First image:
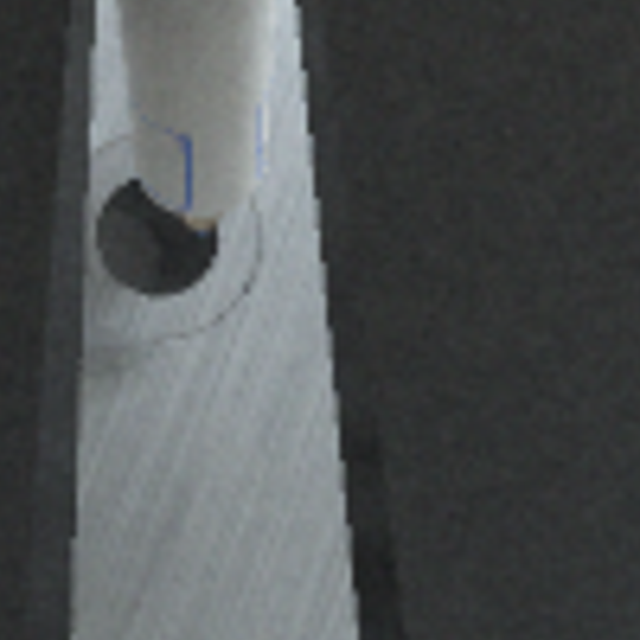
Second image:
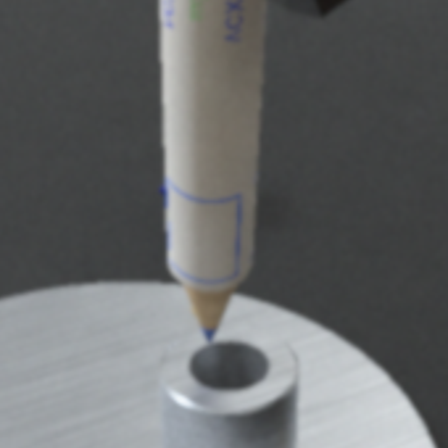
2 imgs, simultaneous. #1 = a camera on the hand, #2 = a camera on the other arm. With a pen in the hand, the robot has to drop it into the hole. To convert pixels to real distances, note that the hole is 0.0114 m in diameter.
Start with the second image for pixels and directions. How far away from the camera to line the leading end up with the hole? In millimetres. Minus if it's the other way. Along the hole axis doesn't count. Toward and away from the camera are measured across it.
-2.1

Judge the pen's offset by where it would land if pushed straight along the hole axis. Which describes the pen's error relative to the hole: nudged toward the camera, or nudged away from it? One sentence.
It's nudged away from the camera.

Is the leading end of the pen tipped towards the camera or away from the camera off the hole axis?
Away

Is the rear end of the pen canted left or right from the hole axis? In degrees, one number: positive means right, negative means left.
+1

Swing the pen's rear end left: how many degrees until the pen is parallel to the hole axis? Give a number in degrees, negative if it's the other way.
+1

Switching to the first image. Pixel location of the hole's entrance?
[157, 235]

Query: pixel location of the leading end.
[202, 229]

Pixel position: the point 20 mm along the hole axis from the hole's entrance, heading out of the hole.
[208, 208]

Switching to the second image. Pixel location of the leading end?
[209, 339]

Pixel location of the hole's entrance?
[229, 365]

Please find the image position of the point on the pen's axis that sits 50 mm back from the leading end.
[212, 67]

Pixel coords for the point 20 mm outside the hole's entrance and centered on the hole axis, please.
[228, 242]

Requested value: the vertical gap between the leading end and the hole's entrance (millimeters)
3.0 mm

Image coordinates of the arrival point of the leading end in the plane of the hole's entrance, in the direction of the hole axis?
[209, 356]

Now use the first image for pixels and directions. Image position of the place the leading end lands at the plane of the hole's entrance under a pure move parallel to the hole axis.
[194, 233]
